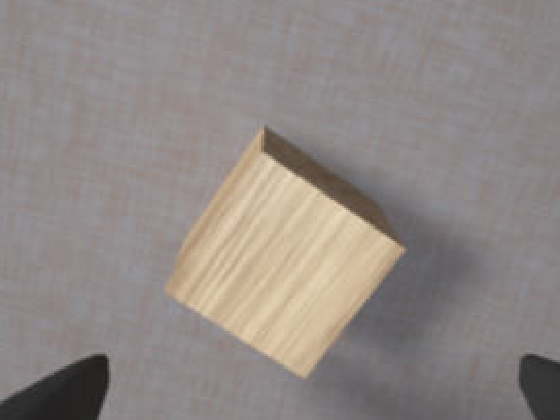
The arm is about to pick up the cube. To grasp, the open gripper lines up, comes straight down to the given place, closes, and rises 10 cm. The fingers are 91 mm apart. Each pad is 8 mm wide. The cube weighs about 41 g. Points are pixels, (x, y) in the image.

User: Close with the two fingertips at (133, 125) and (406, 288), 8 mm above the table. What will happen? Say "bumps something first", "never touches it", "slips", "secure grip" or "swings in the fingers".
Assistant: secure grip
